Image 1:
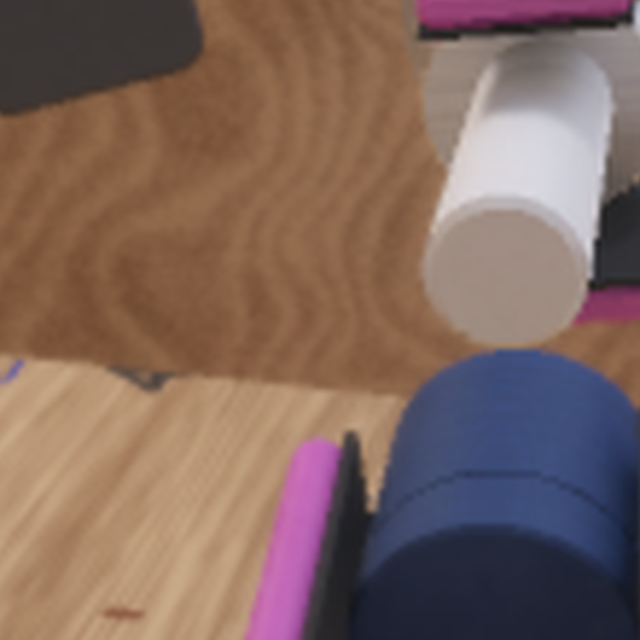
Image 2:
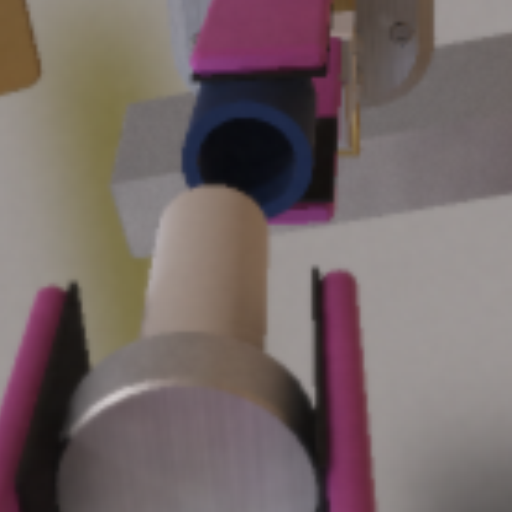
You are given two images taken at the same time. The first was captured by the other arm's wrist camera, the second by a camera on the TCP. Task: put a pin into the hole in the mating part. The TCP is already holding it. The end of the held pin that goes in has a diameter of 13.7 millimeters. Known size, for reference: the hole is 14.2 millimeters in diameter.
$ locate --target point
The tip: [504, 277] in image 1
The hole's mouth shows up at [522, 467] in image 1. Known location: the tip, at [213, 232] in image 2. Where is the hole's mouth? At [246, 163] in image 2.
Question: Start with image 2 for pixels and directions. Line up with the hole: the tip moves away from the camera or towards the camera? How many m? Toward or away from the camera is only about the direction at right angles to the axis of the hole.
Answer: 0.0028 m away

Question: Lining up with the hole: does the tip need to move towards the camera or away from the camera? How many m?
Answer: 0.0028 m away

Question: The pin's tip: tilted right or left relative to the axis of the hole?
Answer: left

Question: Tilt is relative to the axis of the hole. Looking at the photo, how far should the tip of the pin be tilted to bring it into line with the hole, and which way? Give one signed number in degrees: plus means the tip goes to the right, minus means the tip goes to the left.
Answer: 3°

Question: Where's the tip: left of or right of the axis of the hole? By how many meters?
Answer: 0.0025 m left

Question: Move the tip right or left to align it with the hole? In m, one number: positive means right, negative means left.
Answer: 0.0025
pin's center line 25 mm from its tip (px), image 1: [527, 175]
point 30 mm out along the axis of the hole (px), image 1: [548, 289]
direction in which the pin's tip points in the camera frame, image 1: [-0.03, 0.42, -0.90]
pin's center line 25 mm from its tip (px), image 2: [203, 332]
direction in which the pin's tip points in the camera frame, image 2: [0.01, -0.46, 0.89]
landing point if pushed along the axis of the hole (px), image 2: [232, 142]
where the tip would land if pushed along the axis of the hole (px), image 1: [472, 449]
